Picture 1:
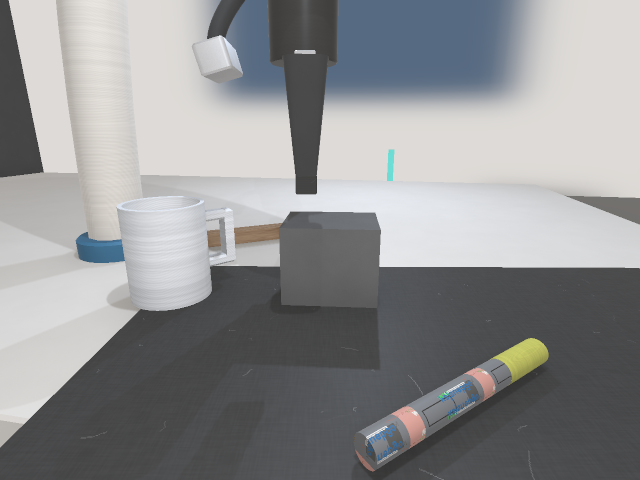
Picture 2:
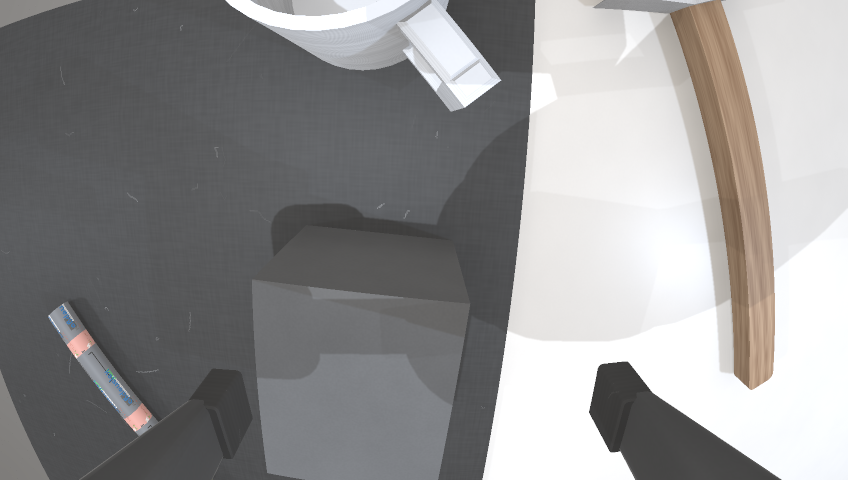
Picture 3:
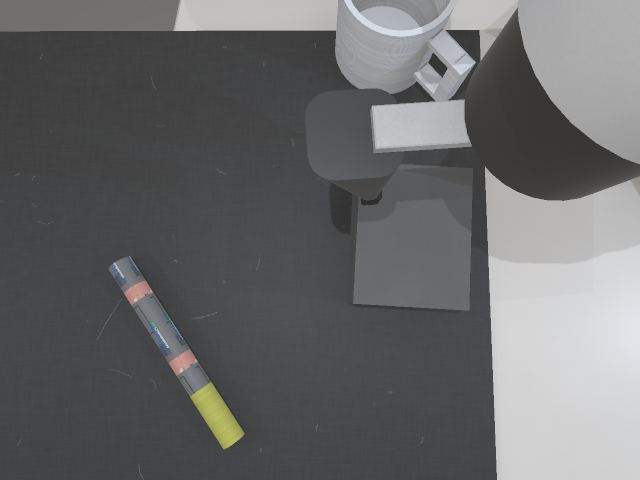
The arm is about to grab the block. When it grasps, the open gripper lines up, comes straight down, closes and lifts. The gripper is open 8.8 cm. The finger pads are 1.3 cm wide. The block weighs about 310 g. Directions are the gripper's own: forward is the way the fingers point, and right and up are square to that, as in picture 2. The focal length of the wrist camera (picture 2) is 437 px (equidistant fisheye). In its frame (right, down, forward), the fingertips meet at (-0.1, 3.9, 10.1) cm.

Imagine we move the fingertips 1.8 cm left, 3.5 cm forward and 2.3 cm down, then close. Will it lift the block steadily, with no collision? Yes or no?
Yes

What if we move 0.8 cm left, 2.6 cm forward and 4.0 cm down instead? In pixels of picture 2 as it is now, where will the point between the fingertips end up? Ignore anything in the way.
(397, 449)

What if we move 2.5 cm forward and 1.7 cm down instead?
(420, 396)

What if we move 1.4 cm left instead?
(364, 401)

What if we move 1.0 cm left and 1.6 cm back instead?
(375, 445)

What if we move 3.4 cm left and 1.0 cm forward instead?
(292, 376)

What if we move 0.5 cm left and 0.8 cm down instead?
(402, 427)

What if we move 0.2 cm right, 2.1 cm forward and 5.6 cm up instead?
(422, 157)
